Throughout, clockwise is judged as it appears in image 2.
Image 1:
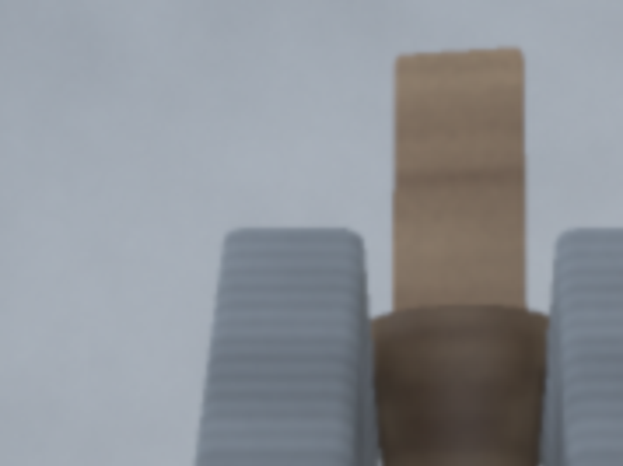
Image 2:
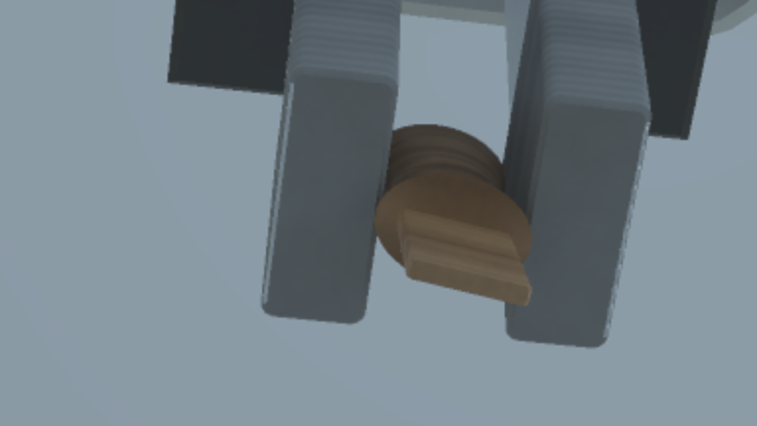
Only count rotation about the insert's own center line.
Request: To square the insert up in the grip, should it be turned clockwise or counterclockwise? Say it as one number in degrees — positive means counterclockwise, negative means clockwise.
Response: 8
